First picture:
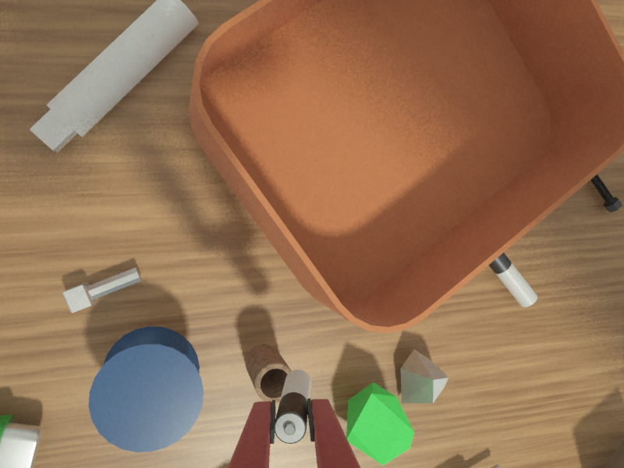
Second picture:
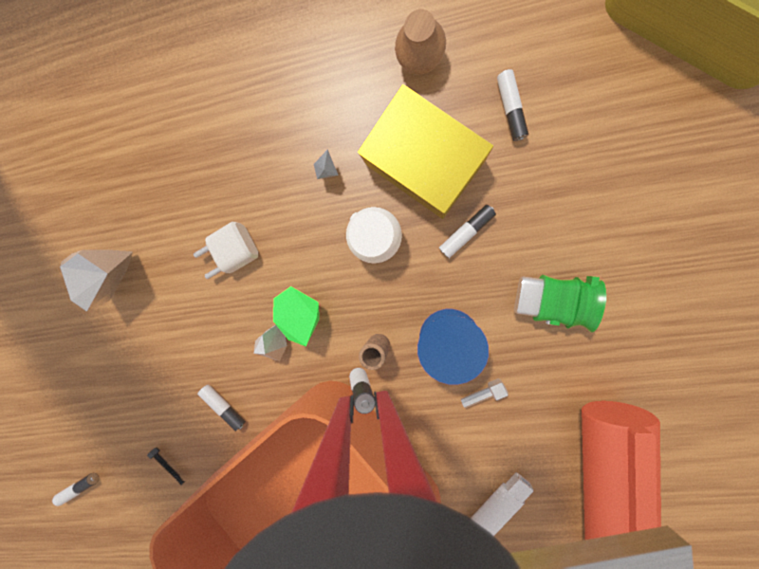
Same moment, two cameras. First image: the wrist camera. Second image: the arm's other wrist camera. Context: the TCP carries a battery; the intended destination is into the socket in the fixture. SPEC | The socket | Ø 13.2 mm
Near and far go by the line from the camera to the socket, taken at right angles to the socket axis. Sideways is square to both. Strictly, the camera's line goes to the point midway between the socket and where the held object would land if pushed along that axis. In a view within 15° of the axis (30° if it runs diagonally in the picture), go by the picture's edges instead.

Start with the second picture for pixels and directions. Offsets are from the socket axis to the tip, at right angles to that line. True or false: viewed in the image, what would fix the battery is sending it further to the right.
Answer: True
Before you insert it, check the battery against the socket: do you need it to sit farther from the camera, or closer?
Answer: Closer
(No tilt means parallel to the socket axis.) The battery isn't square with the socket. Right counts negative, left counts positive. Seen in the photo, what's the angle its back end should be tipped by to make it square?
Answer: 13°
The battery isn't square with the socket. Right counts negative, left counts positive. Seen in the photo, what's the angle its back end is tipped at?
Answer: -13°
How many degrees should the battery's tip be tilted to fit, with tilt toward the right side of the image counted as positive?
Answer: 13°
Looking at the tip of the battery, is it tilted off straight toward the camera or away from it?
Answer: Away
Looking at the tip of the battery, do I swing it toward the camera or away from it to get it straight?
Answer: Toward
